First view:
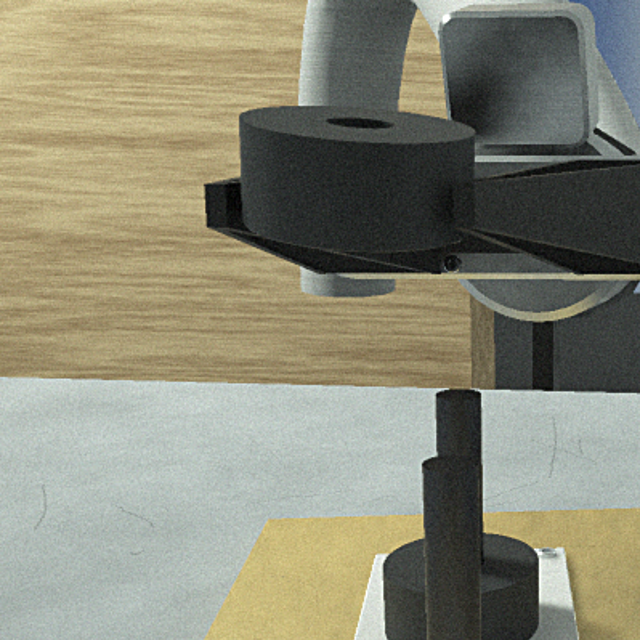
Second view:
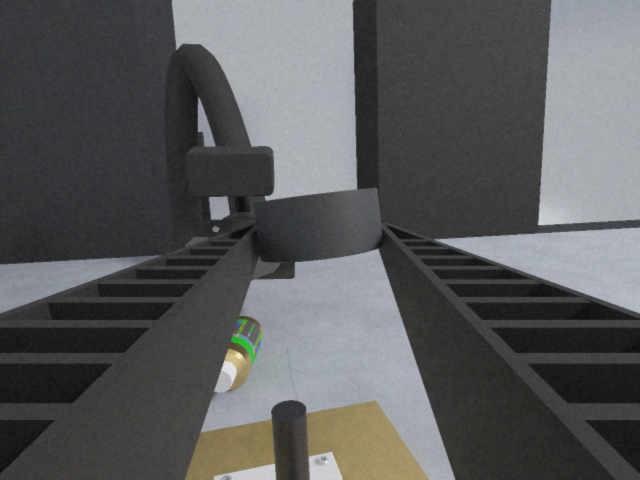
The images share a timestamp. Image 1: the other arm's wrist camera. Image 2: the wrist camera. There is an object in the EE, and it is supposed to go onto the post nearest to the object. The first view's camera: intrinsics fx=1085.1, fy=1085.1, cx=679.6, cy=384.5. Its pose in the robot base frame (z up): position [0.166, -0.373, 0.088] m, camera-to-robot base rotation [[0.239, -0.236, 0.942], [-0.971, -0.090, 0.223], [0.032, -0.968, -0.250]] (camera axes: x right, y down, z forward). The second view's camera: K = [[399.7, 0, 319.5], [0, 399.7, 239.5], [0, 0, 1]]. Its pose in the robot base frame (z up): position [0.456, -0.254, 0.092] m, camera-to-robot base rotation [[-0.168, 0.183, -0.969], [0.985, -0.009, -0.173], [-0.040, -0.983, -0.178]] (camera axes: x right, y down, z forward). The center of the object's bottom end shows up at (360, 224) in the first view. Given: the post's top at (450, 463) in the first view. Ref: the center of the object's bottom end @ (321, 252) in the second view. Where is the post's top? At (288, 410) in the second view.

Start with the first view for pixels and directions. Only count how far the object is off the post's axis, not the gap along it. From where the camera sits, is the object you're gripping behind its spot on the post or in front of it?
In front
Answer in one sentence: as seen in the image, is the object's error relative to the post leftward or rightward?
Its error is leftward.
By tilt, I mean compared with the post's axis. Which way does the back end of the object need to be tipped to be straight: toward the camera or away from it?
The back end needs to be tipped away from the camera.
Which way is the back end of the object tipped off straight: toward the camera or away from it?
The back end is tipped toward the camera.
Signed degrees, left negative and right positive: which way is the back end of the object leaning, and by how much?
+3°
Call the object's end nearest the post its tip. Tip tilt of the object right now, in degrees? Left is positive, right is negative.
+3°
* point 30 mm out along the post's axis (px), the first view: (447, 310)
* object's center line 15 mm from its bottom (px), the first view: (360, 136)
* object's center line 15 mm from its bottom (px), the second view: (315, 203)
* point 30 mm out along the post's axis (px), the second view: (283, 316)
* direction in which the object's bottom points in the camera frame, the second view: [0.12, 0.99, 0.08]
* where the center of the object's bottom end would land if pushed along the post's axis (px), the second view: (327, 389)
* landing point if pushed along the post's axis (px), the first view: (370, 478)
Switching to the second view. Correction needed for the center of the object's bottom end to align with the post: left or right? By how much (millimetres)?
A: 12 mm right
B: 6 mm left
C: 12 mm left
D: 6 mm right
C
